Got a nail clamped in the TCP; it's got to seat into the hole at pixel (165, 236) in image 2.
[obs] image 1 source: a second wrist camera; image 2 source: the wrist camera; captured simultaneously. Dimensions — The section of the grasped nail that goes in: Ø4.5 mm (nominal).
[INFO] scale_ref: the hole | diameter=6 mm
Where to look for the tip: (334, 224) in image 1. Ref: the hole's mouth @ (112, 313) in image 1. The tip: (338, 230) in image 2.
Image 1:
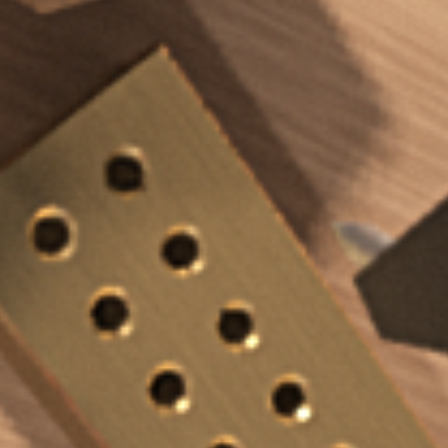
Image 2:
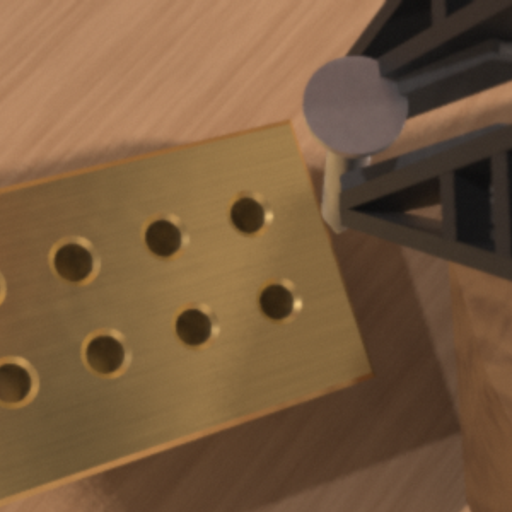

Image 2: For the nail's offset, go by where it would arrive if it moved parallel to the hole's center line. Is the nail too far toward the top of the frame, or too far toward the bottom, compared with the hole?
Too far toward the bottom
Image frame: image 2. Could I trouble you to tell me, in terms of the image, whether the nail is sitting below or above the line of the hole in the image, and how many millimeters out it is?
Below, 10.2 mm
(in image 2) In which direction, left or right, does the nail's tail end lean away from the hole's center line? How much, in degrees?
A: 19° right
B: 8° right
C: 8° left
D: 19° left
D
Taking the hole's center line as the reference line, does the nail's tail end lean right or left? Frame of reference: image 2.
Left
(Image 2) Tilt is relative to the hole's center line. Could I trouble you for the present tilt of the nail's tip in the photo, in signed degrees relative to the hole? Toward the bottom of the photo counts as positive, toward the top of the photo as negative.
+7°
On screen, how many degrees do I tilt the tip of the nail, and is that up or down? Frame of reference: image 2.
7°, up
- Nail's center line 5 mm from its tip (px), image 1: (354, 237)
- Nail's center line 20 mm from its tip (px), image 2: (347, 164)
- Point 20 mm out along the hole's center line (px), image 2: (200, 207)
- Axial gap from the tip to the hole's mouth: 54.2 mm
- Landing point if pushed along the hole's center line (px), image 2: (209, 304)
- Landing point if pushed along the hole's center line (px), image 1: (157, 244)
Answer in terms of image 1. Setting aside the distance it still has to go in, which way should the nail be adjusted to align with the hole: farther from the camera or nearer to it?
Nearer
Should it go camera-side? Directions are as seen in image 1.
Yes.
